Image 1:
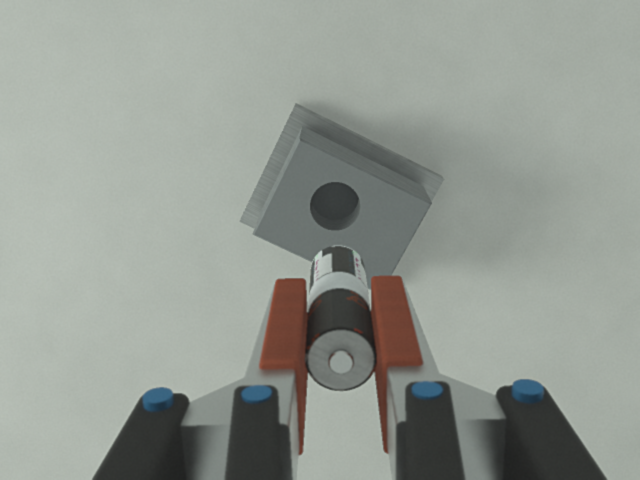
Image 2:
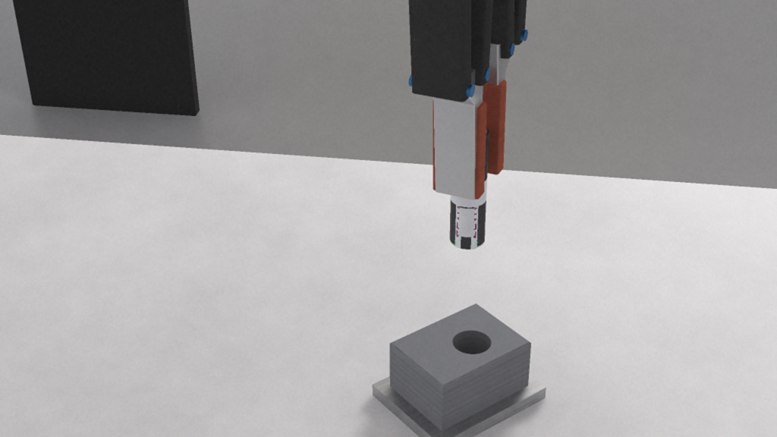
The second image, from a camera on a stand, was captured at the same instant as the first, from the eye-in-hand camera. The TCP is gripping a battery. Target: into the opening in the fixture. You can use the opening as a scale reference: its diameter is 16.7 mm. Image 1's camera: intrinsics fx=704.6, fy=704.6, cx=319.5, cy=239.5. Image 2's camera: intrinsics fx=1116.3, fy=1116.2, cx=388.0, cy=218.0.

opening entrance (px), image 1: [335, 206]
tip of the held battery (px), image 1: [337, 270]
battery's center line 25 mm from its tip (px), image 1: [339, 308]
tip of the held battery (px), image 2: [467, 240]
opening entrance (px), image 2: [471, 342]
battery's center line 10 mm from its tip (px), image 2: [467, 219]
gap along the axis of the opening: 51 mm
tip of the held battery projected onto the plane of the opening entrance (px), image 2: [463, 340]
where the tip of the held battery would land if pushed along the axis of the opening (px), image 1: [336, 216]
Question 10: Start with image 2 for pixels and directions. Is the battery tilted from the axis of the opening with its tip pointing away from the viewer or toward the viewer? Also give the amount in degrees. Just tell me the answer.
0°
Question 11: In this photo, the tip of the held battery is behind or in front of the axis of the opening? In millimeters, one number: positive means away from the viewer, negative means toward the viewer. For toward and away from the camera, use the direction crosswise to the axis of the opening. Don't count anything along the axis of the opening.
1
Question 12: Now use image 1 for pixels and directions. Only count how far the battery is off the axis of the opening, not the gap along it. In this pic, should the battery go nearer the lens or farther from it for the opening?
Nearer
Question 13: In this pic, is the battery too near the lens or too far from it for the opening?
Too far
